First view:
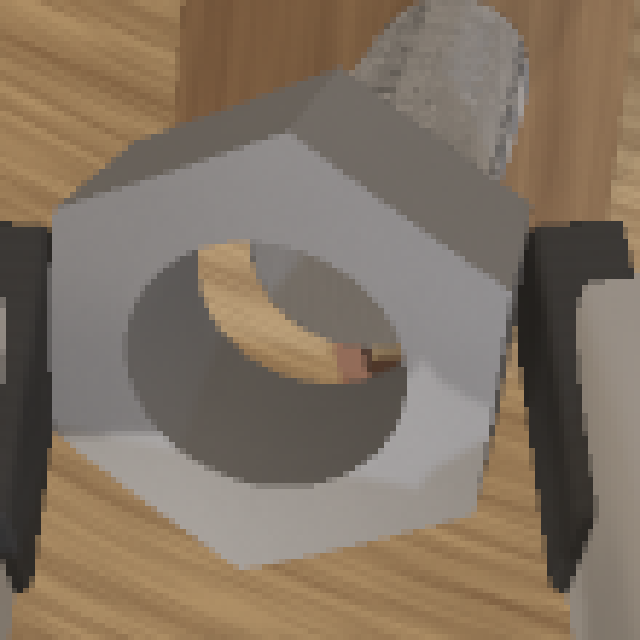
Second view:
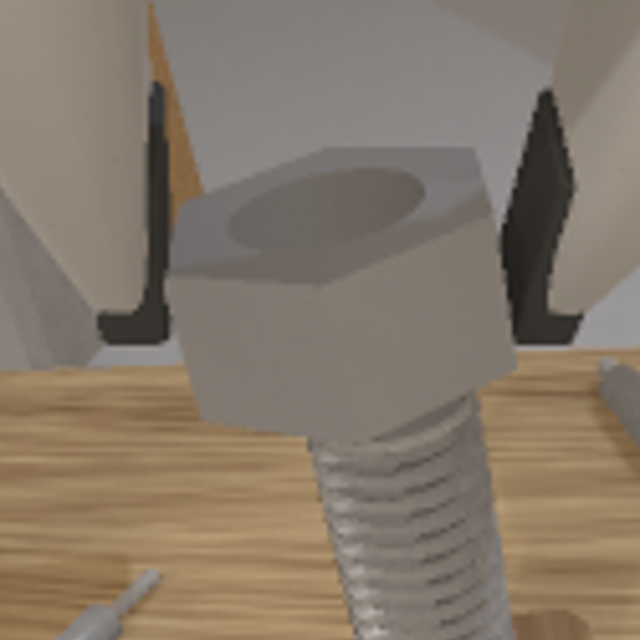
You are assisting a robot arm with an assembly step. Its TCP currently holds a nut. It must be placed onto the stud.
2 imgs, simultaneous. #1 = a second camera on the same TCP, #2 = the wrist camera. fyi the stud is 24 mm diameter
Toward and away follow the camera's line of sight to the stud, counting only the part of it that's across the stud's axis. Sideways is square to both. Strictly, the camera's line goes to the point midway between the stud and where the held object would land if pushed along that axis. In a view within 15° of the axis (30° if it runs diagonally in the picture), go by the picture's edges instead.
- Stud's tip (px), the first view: (358, 252)
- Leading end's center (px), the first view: (317, 277)
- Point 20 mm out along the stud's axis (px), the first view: (312, 336)
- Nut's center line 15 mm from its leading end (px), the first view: (278, 342)
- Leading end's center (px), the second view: (358, 352)
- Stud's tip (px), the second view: (387, 395)
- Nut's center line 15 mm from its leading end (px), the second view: (334, 247)
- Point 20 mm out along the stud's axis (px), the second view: (357, 258)
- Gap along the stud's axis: 0.0071 m
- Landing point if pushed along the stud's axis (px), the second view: (368, 399)
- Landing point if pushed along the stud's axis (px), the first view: (333, 250)
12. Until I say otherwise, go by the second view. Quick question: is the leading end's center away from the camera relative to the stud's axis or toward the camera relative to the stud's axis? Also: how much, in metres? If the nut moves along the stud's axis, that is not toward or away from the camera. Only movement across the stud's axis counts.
0.0000 m
